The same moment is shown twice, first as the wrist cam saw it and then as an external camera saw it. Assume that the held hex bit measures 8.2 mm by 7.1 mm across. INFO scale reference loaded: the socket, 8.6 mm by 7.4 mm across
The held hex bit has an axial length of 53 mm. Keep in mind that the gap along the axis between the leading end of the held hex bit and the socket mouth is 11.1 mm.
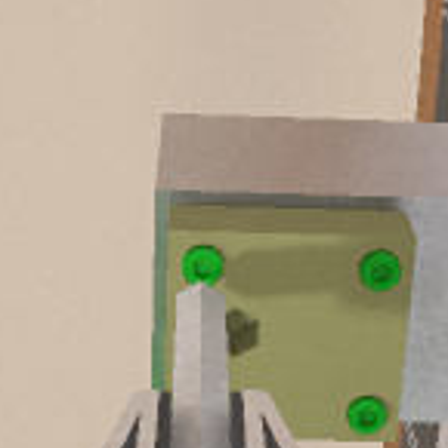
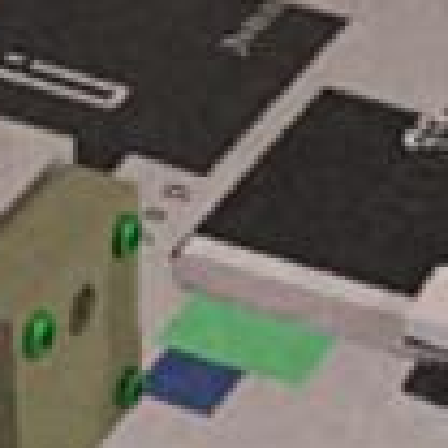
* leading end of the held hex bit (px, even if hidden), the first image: (200, 305)
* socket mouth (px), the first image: (235, 333)
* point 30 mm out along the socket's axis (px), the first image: (240, 423)
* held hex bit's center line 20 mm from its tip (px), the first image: (200, 364)
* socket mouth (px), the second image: (83, 311)
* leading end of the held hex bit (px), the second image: (184, 262)
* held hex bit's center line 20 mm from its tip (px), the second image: (312, 300)
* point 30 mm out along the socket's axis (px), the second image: (274, 369)
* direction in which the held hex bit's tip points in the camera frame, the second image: [-0.90, -0.29, 0.31]
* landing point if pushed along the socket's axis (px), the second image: (114, 241)
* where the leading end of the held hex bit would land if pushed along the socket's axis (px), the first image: (200, 277)
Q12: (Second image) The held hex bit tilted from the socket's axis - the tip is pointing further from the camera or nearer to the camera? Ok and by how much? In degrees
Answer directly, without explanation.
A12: 0.0°
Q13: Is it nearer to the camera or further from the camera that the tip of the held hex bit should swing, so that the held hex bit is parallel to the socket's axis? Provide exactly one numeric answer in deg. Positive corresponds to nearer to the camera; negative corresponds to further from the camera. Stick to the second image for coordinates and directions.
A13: 0.0
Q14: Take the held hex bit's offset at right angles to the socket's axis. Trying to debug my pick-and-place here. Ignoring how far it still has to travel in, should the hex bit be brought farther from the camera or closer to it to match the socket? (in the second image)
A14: Closer
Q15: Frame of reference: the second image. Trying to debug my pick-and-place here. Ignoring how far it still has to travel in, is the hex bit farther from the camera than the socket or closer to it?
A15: Farther
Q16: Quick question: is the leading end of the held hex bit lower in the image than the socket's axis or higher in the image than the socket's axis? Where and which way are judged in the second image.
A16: higher
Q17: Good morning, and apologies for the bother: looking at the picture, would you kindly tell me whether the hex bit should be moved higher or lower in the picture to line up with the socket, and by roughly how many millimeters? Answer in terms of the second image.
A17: Lower, by 11 mm
